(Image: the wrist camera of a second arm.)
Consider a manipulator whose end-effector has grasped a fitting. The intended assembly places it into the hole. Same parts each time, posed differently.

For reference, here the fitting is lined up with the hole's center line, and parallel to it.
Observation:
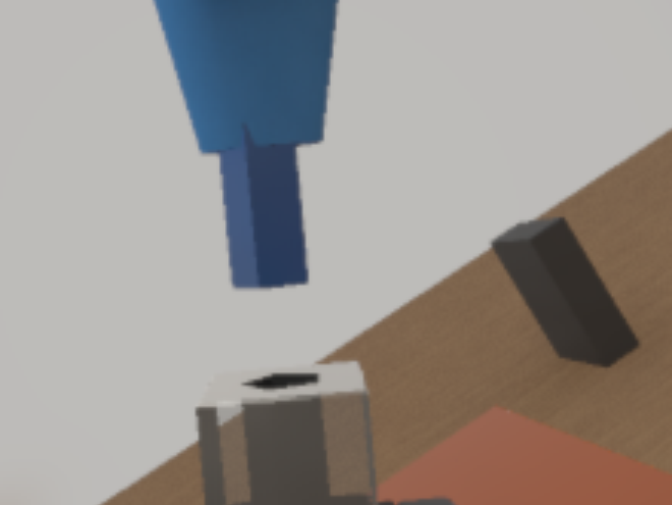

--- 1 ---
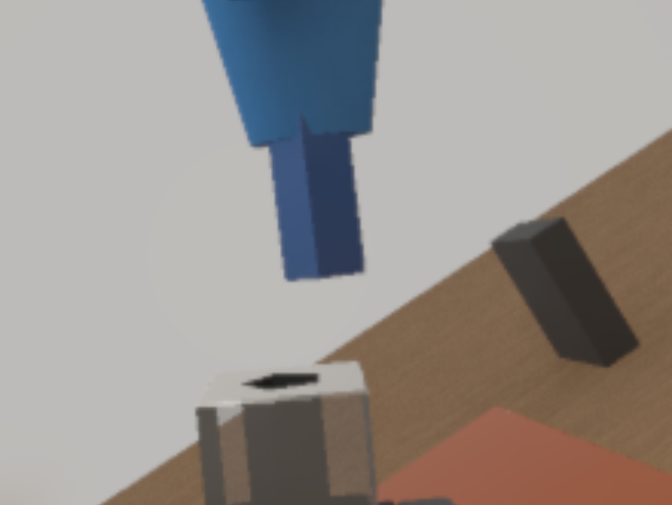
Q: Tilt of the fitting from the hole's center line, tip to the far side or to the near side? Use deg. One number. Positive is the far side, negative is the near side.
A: -2
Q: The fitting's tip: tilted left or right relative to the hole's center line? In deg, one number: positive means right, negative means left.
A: 1
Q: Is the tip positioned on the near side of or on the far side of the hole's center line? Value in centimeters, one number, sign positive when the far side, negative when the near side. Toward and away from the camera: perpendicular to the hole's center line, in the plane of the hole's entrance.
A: -0.04
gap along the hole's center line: 1.28 cm

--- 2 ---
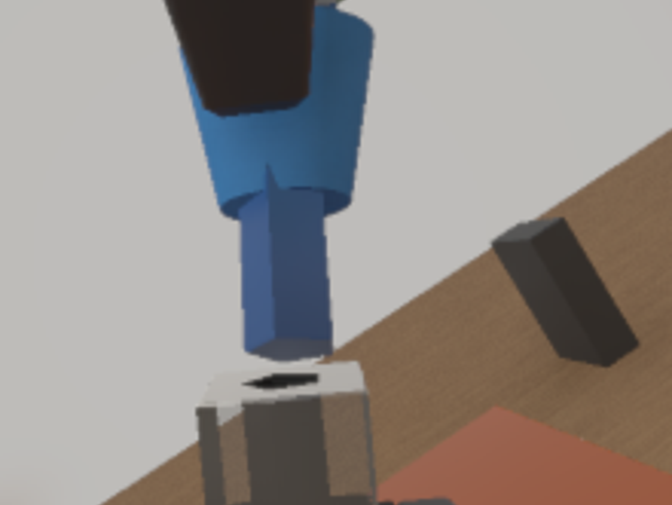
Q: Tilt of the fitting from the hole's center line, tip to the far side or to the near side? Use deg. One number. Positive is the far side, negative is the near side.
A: -26
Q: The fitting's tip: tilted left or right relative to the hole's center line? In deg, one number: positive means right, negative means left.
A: -2
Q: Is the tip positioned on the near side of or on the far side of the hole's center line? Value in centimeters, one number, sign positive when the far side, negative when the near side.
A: -1.66
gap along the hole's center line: 0.65 cm

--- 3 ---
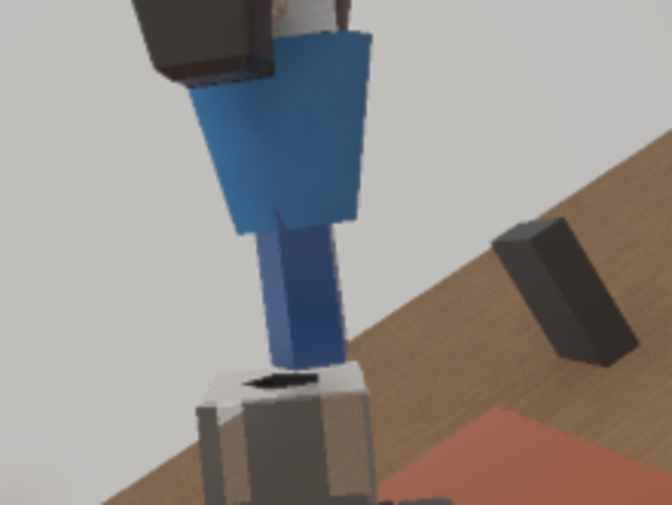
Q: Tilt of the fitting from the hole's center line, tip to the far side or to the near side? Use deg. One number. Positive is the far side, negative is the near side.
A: -1
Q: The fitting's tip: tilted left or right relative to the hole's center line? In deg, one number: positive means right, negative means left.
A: 2
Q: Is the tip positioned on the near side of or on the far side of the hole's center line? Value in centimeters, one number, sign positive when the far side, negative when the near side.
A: 0.01
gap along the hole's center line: 0.19 cm

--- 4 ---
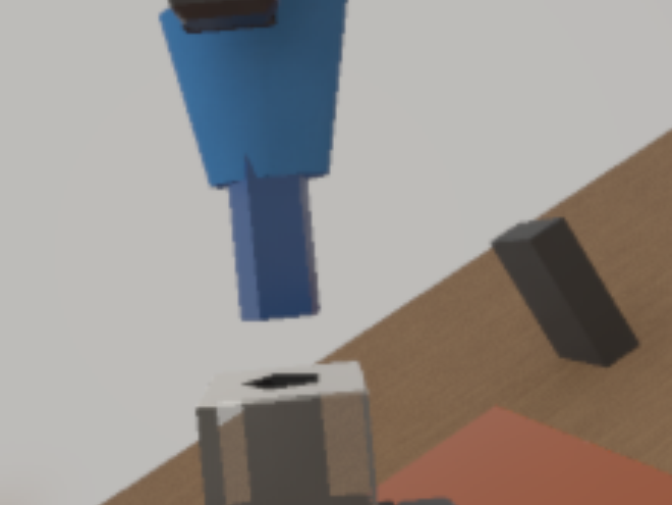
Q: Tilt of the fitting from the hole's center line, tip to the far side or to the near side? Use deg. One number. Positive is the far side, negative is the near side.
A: -5
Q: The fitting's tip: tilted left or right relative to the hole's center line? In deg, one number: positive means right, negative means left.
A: 0
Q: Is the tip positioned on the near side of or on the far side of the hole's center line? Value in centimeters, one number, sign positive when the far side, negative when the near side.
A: -0.13
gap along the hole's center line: 0.82 cm

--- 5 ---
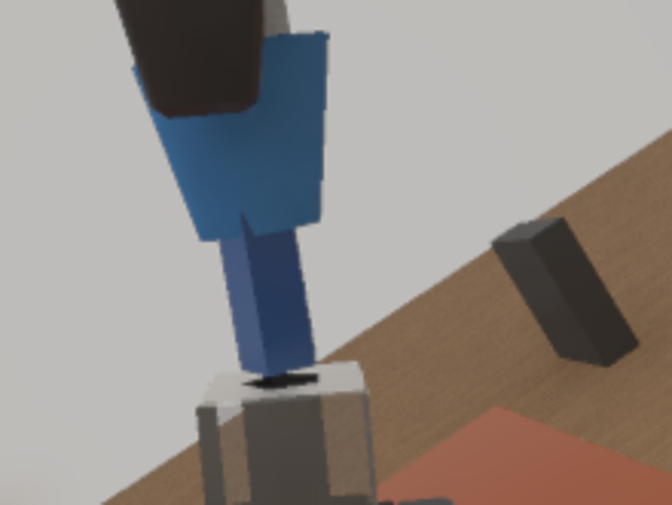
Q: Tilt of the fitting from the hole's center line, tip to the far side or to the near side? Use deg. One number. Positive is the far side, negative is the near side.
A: 3
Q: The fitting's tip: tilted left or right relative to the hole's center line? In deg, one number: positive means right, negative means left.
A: 4
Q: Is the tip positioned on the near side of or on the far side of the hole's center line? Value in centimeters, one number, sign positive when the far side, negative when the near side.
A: 0.00
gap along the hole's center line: 0.20 cm

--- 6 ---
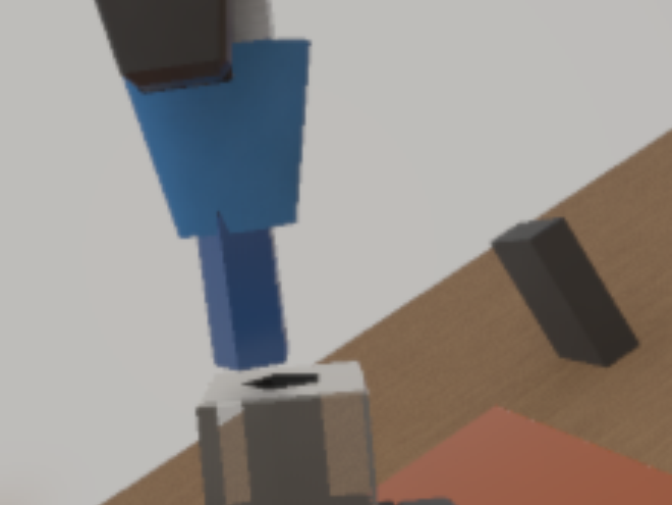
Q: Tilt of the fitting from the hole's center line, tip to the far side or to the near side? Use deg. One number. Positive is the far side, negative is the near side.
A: 2
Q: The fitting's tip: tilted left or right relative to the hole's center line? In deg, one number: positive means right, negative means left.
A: 2
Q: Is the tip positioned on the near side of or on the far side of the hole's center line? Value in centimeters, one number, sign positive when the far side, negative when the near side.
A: 0.30
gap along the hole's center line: 0.22 cm

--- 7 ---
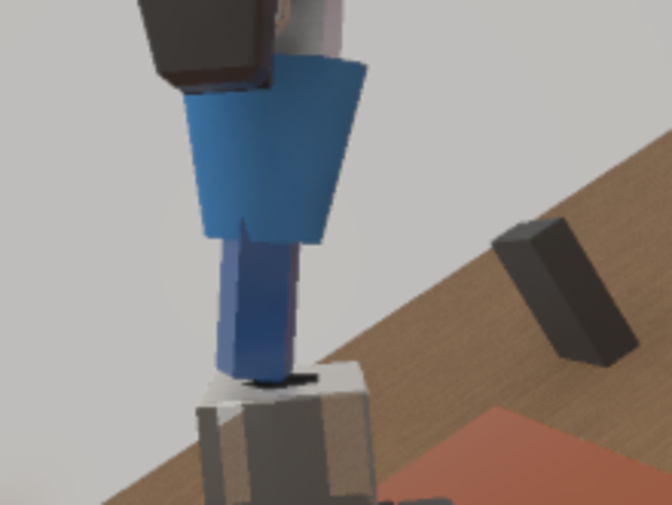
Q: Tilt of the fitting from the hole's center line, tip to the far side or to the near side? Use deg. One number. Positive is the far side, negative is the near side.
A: 0
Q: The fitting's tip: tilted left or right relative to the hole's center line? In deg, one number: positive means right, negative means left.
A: -8
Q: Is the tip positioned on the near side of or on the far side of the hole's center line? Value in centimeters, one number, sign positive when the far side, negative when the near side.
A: 0.22
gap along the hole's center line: 0.08 cm
